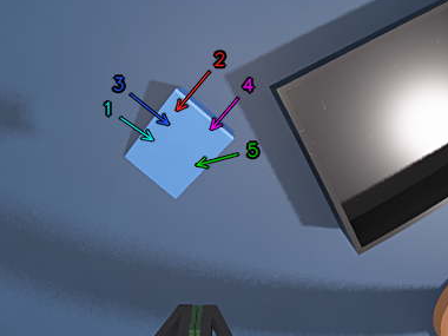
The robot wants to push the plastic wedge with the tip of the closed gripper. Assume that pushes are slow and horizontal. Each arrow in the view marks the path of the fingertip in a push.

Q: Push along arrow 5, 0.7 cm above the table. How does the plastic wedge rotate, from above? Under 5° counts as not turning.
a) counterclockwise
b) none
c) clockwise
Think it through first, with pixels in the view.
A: The push goes from [237, 154] to [197, 164].
In the view, it goes mostly left.
The center of mass is at [185, 136].
The push's line passes below the center of mass.
Pushing left, below the center of mass, turns it clockwise.
Answer: c
